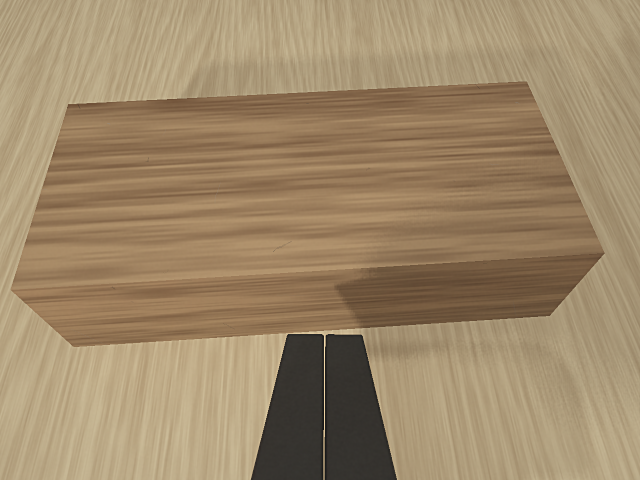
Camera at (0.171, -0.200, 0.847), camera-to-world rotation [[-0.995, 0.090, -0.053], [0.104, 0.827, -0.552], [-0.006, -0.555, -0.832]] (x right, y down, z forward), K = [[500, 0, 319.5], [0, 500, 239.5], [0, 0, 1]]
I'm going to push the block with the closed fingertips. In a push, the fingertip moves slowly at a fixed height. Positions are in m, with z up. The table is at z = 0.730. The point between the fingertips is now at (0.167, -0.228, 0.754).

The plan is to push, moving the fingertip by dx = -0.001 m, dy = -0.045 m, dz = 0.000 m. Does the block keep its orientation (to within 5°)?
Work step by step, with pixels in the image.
The push goes from (324, 389) to (307, 200).
In the image, it goes mostly up.
The center of mass is at (308, 209). Projected to the push's height, it's at (307, 187).
The push's line passes through the center of mass.
Pushing up, through the center of mass, slides it with almost no turn.
Answer: Yes.

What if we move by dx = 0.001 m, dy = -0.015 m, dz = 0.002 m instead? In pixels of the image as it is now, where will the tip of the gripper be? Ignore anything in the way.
(313, 310)

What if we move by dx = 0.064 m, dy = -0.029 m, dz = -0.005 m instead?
(21, 294)

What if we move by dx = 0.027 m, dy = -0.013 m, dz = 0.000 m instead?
(184, 336)

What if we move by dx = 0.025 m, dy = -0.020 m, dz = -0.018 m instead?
(208, 341)

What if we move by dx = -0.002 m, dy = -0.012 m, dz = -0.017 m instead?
(325, 358)

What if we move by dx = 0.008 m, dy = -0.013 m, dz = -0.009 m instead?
(279, 345)
